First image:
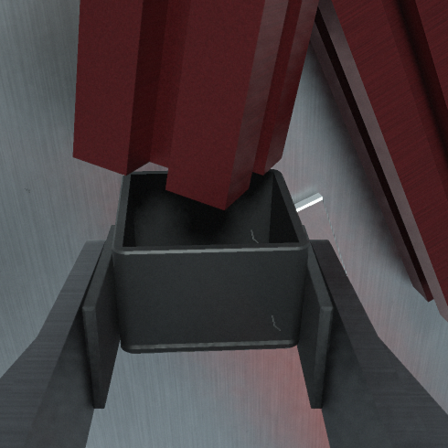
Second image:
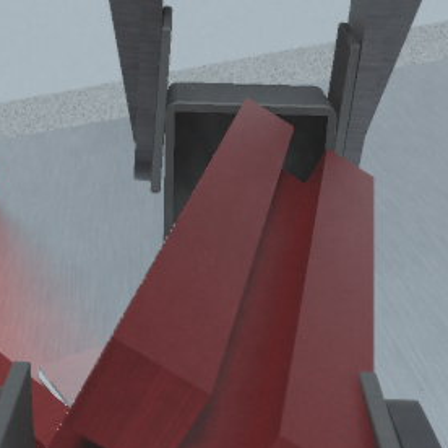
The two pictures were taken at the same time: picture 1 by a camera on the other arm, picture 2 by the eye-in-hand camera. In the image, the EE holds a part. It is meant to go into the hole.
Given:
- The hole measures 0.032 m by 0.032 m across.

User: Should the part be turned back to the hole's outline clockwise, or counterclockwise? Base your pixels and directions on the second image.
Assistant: counterclockwise
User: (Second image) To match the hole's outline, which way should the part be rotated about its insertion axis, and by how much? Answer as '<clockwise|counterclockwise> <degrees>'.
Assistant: counterclockwise 28
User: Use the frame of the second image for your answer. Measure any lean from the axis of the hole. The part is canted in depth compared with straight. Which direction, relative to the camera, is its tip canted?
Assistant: Away from the camera
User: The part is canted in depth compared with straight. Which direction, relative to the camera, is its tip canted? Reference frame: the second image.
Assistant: Away from the camera
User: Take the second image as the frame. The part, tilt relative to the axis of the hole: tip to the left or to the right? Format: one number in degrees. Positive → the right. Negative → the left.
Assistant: 8
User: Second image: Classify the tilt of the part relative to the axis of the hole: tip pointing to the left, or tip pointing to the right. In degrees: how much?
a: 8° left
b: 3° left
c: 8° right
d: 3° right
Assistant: c
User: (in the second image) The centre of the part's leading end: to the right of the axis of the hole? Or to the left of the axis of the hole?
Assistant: Right
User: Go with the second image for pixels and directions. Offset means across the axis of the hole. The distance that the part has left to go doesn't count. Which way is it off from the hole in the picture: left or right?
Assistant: Right
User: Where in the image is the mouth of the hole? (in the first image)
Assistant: (206,204)
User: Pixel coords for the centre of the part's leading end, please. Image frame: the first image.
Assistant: (184,157)
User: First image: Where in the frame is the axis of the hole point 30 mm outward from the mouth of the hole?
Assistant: (207,51)
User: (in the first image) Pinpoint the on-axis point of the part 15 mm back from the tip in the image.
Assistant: (195,80)
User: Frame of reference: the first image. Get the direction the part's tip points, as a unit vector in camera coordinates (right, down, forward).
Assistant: [-0.16, 0.84, 0.52]
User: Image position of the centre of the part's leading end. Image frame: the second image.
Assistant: (271,201)
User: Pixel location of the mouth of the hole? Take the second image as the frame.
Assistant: (247,190)
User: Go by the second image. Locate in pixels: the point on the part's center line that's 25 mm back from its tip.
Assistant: (260,236)
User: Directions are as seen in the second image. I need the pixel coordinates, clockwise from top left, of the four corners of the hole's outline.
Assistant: (174,111), (328,115), (315,264), (172,260)
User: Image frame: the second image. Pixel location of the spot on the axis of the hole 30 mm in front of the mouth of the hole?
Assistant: (255,232)
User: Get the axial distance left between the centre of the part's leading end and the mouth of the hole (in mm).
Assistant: 10.5
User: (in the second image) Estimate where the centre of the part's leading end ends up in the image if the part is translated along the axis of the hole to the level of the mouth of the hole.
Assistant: (268,187)
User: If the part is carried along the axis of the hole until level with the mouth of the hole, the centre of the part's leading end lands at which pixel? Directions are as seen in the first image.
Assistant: (184,206)
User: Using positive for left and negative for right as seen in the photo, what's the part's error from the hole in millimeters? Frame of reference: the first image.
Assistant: +4.4 mm
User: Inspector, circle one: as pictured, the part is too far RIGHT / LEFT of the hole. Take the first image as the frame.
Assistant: Left
